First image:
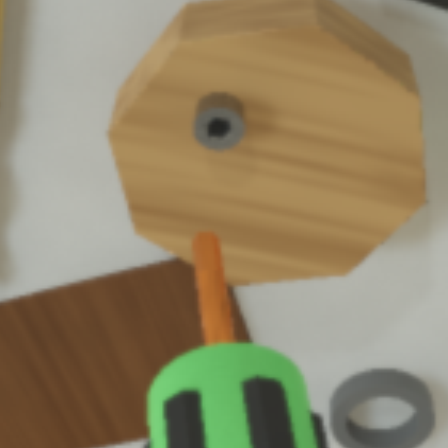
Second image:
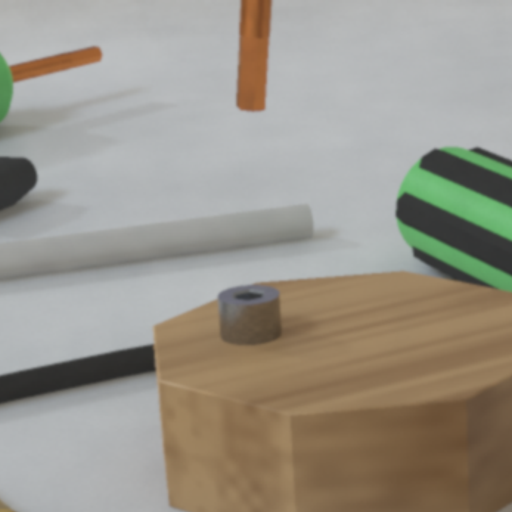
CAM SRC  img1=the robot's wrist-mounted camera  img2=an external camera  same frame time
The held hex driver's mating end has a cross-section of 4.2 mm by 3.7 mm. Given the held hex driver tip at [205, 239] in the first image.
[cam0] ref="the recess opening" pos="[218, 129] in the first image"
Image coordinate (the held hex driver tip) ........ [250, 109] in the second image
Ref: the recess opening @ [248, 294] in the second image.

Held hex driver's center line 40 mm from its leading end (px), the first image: [231, 425]
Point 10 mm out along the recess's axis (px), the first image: [216, 157]
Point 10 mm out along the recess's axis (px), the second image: [244, 227]
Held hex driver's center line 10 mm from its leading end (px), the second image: [254, 35]
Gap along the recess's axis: 28 mm
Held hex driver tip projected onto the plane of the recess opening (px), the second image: [262, 303]
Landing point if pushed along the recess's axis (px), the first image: [211, 150]
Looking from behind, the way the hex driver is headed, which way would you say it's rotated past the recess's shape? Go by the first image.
Counterclockwise.
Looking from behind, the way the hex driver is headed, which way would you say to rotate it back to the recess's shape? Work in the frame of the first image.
Clockwise.
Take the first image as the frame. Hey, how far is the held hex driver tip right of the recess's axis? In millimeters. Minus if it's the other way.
-1
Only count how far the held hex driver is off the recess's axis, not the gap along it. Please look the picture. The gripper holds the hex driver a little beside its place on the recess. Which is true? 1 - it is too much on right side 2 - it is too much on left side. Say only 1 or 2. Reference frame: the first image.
2
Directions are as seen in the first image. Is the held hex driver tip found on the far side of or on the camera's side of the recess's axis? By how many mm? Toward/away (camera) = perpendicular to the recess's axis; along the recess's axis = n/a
Far side, 5 mm
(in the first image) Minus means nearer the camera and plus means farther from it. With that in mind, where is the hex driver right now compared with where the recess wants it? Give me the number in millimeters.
+5 mm
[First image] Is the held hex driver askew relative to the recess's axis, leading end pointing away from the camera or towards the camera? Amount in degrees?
Towards, 1°
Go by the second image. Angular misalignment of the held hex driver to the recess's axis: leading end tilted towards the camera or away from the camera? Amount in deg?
Towards, 3°
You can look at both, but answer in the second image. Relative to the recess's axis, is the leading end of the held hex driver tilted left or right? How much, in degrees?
Left, 7°
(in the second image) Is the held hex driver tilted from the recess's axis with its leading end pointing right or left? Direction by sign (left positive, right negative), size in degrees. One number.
+7
